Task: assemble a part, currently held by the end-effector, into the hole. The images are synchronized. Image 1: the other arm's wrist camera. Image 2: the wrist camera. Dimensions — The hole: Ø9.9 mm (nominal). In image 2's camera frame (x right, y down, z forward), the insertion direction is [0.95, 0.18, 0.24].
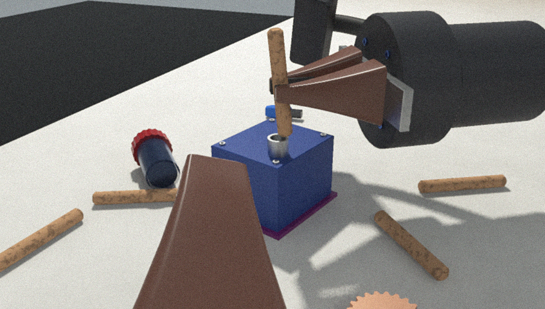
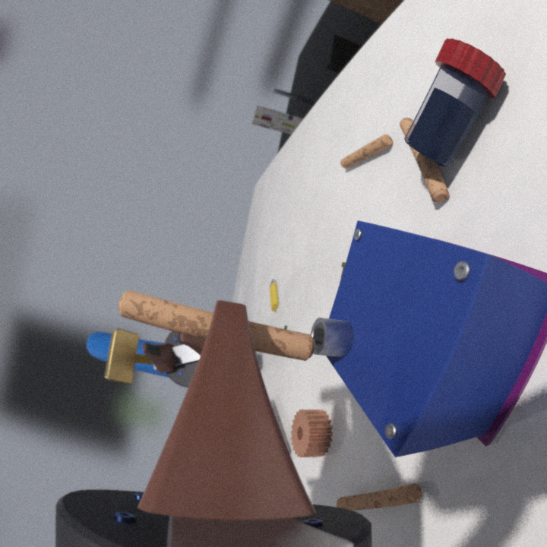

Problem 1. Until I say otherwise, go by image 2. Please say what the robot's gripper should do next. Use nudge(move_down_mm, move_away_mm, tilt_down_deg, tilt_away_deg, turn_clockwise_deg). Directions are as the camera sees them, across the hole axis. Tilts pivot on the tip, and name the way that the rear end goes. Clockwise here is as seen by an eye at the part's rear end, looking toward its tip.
nudge(-4.6, 0.8, 5, -5, 0)

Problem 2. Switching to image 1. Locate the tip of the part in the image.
(285, 134)

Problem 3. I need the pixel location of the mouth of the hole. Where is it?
(278, 137)

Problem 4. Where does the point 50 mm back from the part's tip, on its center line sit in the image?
(277, 59)

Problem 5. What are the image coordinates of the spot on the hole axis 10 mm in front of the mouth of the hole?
(278, 123)

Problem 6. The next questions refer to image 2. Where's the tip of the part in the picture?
(311, 348)

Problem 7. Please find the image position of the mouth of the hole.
(317, 336)

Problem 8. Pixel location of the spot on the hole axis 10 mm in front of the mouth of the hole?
(291, 332)

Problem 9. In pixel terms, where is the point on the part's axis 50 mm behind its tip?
(170, 316)

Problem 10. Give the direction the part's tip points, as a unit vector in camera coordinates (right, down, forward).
[0.96, 0.24, 0.14]

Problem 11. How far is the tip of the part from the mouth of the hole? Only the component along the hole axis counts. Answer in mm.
2.1 mm

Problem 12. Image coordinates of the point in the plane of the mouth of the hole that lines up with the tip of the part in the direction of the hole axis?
(317, 348)

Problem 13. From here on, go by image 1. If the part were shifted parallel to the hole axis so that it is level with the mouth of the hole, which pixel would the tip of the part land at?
(285, 137)

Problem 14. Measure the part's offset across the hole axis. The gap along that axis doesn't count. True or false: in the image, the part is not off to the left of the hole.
True

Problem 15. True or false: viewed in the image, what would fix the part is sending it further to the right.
False
